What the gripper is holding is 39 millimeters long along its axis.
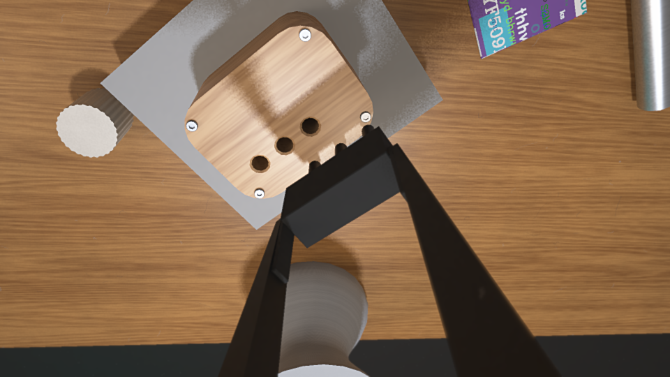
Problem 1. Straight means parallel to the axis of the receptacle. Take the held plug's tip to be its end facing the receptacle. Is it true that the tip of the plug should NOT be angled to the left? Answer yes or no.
no
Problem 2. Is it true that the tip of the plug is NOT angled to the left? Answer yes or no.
yes
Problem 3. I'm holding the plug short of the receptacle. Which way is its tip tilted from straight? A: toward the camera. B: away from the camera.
B
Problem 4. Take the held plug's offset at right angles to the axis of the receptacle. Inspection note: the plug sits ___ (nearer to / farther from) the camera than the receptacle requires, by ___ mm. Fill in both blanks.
Farther from, 3.1 mm
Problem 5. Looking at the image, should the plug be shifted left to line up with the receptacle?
Yes
